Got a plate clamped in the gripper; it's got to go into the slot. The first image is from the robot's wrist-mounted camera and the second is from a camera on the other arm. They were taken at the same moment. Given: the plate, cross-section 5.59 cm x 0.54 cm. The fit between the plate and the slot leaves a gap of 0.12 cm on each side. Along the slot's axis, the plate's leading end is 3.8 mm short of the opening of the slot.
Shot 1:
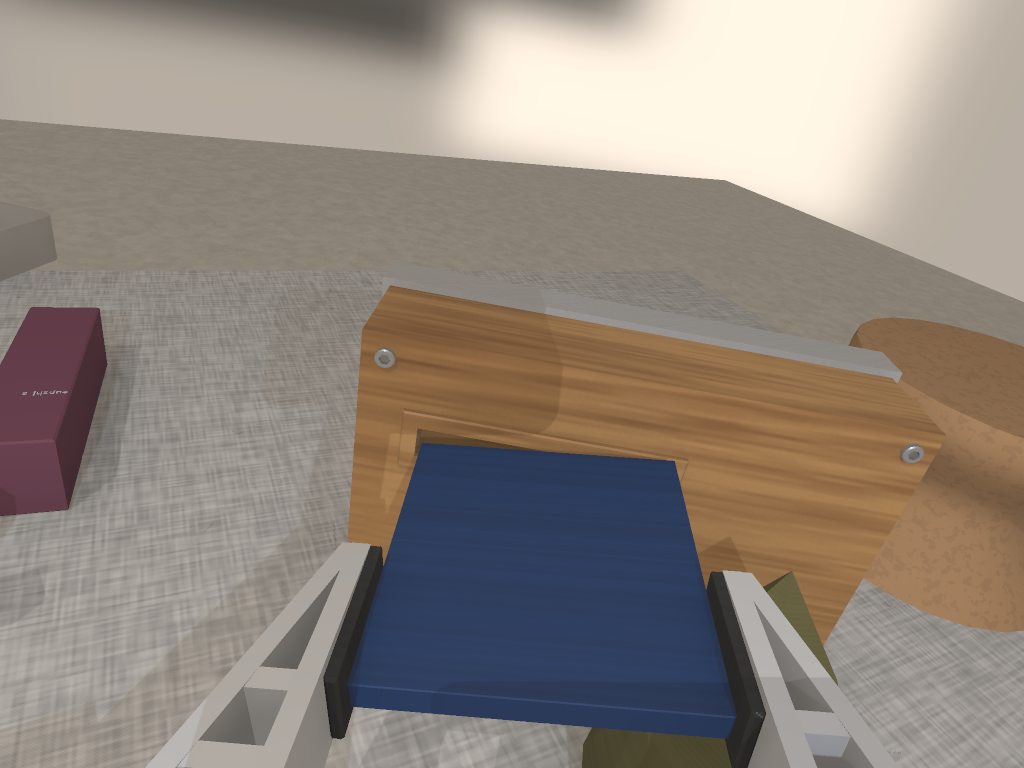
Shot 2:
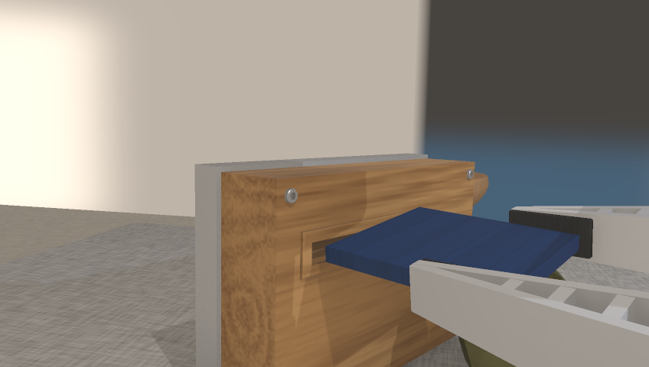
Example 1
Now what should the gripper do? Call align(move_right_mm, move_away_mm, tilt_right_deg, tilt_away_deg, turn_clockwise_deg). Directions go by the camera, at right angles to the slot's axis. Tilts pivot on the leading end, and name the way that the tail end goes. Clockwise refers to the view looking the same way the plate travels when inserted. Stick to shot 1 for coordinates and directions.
align(-1.4, 3.8, 0, -2, 7)
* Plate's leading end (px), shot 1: x=546, y=460
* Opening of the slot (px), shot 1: x=540, y=464
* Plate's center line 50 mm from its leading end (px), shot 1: x=540, y=652
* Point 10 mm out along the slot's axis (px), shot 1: x=539, y=491
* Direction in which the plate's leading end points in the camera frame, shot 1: [0.06, -0.51, 0.86]
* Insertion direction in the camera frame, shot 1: [0.06, -0.48, 0.88]
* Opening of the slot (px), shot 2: x=366, y=240
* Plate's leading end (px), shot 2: x=376, y=231
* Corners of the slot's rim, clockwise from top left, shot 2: x=312, y=242, x=410, y=220, x=410, y=239, x=311, y=265
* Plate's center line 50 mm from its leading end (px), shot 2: x=512, y=262
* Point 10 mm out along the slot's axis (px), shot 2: x=389, y=245
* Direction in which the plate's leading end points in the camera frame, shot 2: [-0.75, -0.12, 0.65]
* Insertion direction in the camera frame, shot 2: [-0.75, -0.09, 0.66]
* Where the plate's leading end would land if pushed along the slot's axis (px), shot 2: x=368, y=229
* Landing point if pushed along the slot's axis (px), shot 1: x=546, y=451
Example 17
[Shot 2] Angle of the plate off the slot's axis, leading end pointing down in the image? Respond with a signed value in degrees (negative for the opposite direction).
-2
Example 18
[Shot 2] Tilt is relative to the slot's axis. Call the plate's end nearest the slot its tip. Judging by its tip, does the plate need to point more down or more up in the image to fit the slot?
down
